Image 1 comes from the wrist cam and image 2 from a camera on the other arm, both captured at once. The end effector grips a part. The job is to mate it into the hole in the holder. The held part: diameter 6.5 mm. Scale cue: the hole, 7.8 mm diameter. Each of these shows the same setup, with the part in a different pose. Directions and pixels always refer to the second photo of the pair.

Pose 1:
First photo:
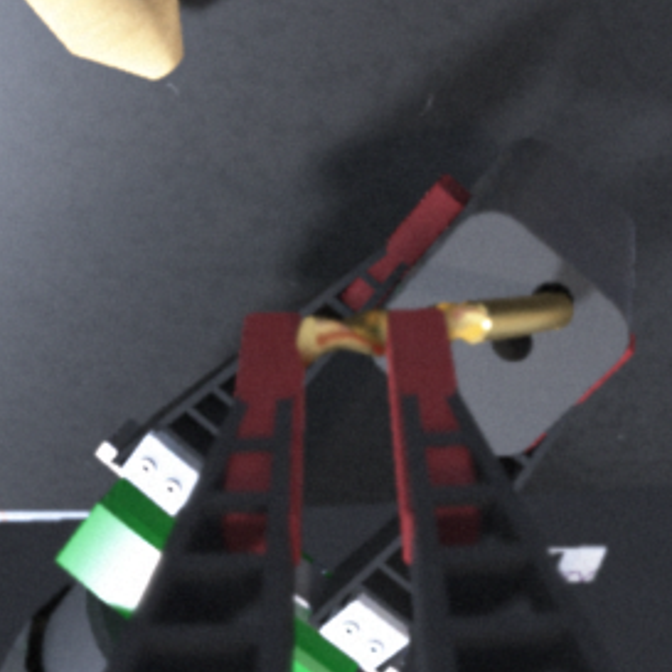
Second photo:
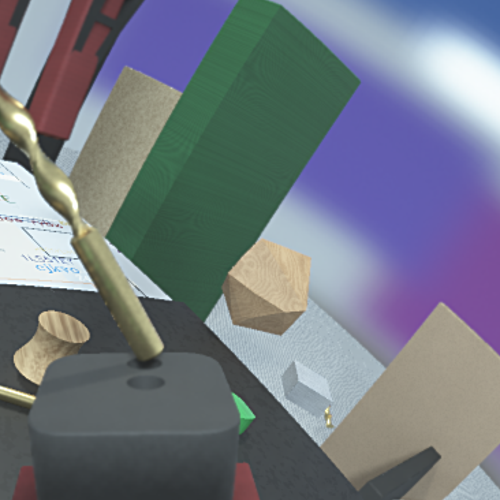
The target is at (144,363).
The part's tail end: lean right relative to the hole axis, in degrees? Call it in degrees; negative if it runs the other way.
-27
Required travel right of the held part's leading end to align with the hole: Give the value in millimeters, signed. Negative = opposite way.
-2
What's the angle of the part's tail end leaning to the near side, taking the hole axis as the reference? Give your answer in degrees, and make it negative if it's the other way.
3

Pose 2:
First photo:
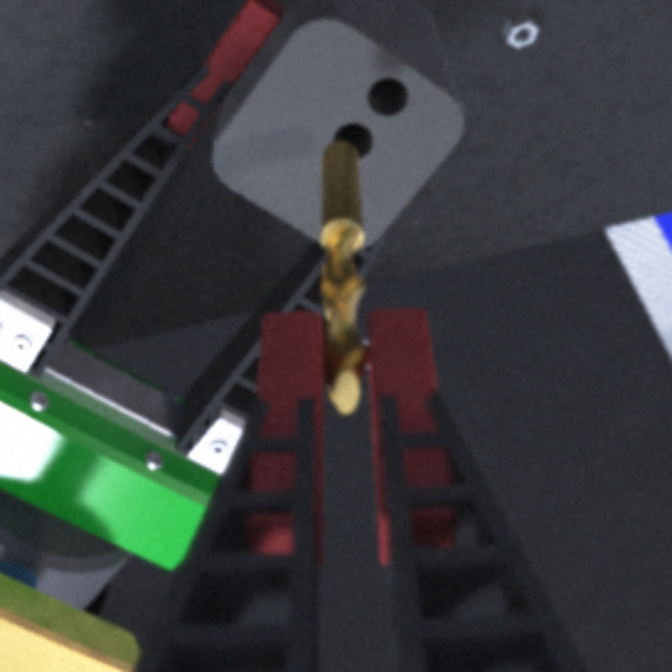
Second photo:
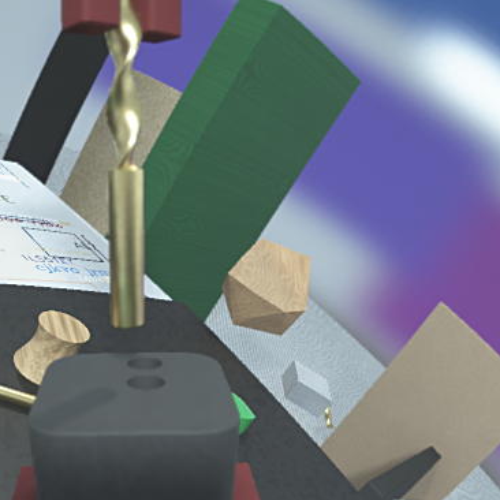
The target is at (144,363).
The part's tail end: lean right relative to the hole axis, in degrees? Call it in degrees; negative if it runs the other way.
0
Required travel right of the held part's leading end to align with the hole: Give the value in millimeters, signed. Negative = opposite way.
3
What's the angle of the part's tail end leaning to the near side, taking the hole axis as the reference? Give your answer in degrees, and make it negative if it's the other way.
0

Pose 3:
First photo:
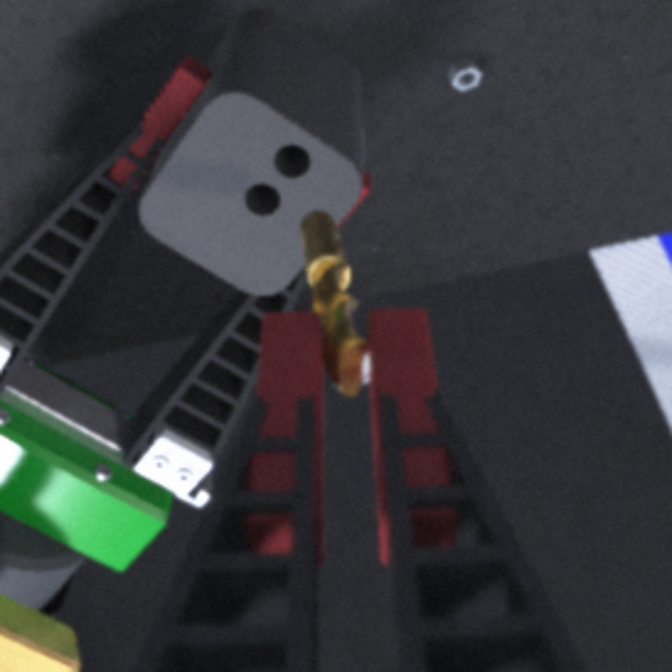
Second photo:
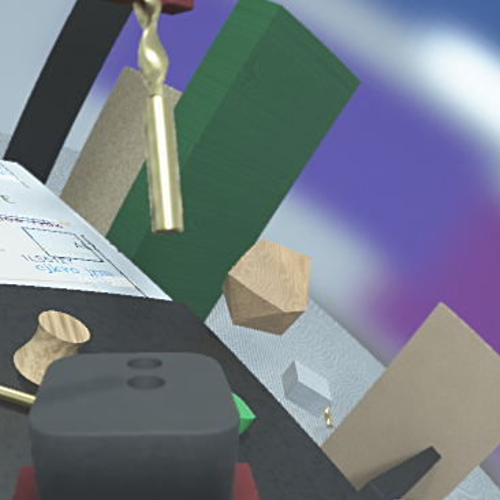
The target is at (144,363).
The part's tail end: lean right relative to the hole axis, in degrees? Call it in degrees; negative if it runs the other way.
-4
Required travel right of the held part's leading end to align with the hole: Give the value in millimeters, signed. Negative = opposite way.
-5
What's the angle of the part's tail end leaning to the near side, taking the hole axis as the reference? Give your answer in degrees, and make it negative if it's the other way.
-14

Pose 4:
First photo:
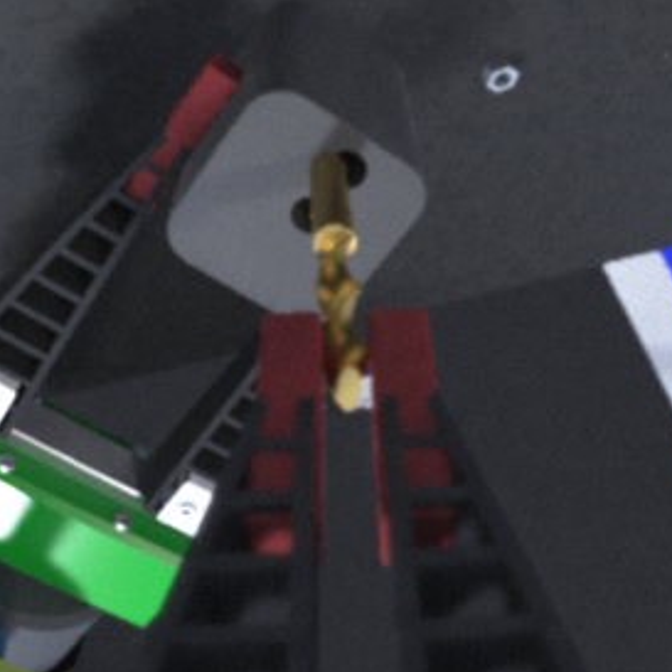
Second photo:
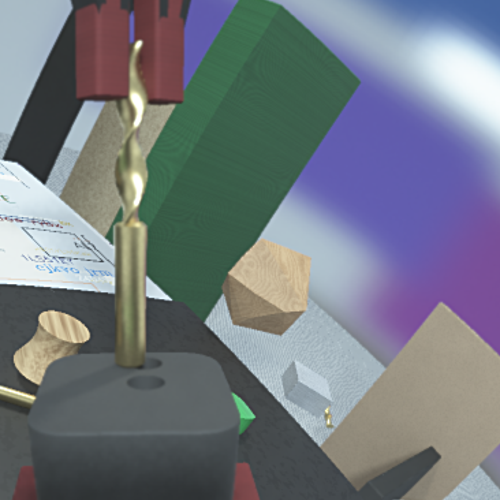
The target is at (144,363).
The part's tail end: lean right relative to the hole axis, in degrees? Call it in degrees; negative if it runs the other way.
1
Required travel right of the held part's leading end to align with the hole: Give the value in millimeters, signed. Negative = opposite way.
3
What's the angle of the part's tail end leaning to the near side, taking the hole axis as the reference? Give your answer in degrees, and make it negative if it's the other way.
-3

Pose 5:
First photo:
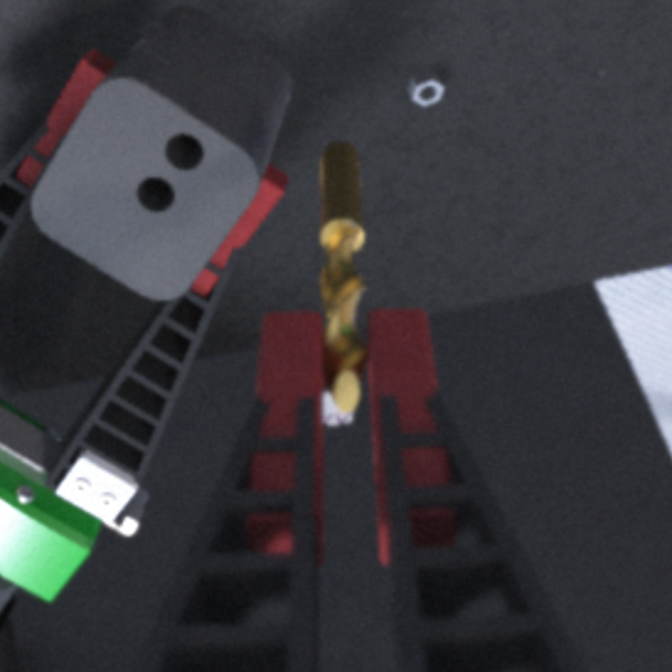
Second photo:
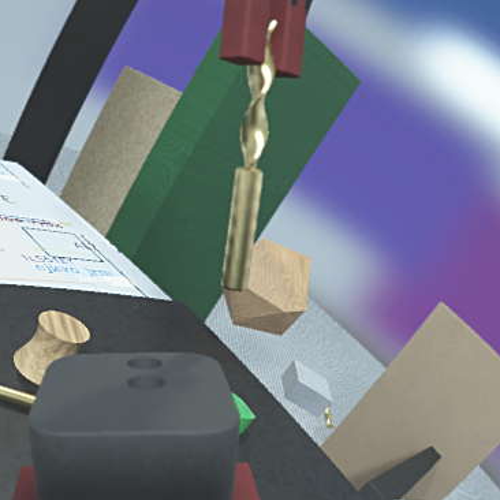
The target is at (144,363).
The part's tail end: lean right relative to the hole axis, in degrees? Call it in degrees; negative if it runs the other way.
5
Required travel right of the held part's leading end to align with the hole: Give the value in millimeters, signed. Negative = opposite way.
-20
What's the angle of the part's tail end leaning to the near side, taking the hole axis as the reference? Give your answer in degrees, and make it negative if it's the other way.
0
